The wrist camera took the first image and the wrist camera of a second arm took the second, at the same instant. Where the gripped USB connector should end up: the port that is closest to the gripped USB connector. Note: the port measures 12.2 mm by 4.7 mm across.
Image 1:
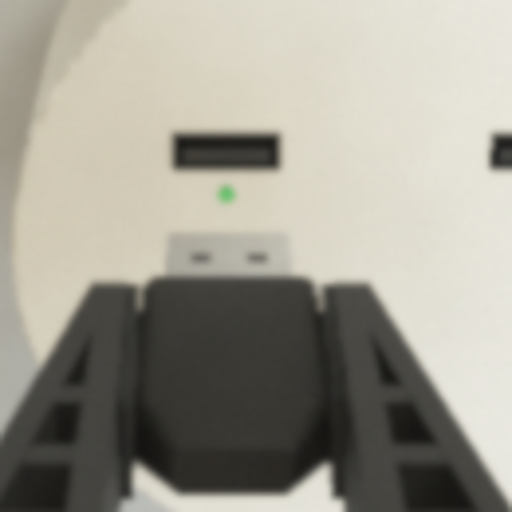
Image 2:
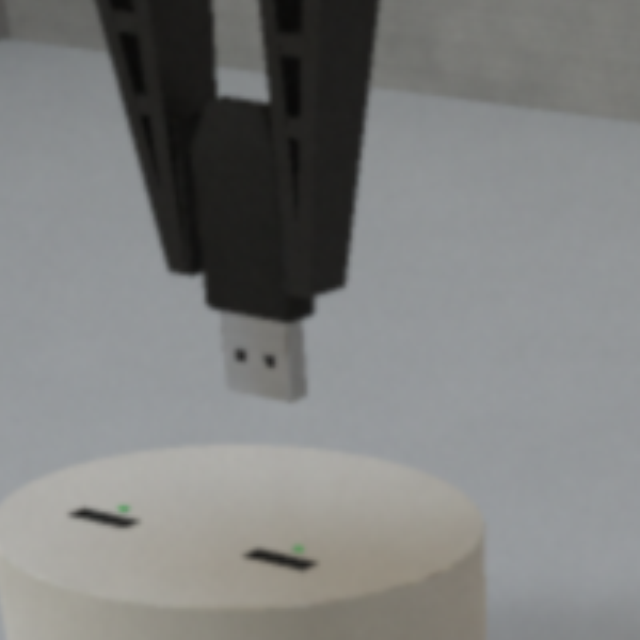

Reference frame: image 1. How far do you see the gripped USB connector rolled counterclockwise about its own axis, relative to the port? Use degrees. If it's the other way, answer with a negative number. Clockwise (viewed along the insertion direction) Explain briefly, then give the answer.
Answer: Across its leading end, its midline runs from [167, 253] to [290, 253]
Matched to the port, that would run from [167, 253] to [290, 253]
So it's rolled about 0°
So: 0
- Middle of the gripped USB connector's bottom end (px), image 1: [228, 253]
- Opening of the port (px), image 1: [226, 150]
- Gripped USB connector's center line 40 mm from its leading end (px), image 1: [232, 471]
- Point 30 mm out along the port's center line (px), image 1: [229, 269]
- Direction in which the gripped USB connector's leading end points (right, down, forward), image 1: [0.00, -0.42, 0.91]
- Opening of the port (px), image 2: [280, 559]
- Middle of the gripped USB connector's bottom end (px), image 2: [267, 393]
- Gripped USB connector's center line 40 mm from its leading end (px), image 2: [244, 103]
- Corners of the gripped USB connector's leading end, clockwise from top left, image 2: [225, 390], [243, 383], [308, 397], [291, 403]
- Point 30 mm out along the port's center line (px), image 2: [265, 368]
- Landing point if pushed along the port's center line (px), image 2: [280, 559]
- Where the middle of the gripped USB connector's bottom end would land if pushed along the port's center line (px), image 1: [226, 150]
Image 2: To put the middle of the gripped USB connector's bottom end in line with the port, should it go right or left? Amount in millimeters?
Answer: 0.0 mm
